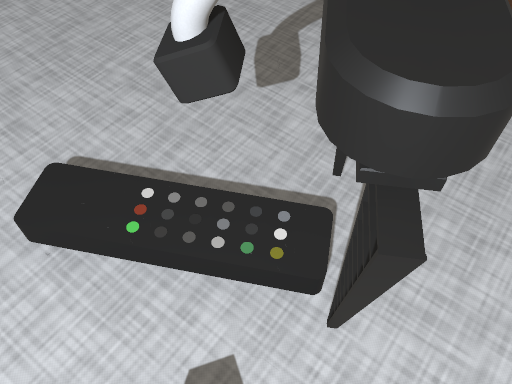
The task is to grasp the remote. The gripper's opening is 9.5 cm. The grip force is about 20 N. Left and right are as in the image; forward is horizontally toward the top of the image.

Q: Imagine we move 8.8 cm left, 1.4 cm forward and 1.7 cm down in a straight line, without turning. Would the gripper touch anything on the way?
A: Yes.
